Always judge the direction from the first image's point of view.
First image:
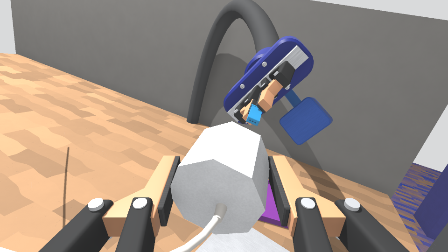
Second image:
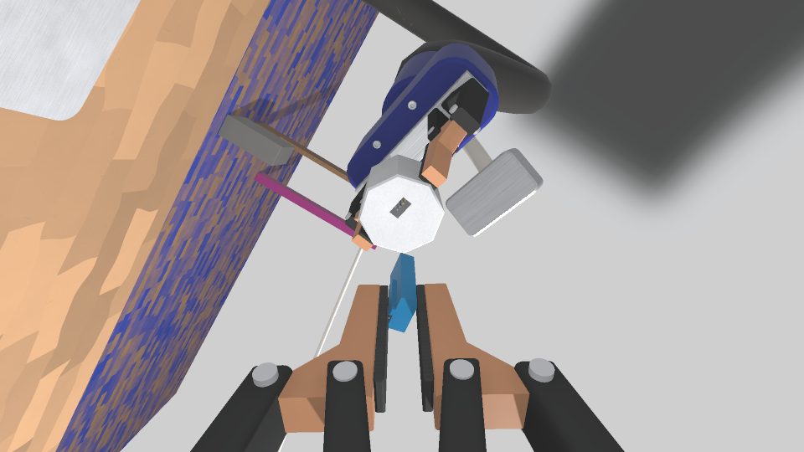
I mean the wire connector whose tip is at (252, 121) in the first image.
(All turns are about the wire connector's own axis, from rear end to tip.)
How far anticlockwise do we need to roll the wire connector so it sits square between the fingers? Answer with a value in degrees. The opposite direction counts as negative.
-22.4
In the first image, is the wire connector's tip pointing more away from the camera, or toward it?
Toward
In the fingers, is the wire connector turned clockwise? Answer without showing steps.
No
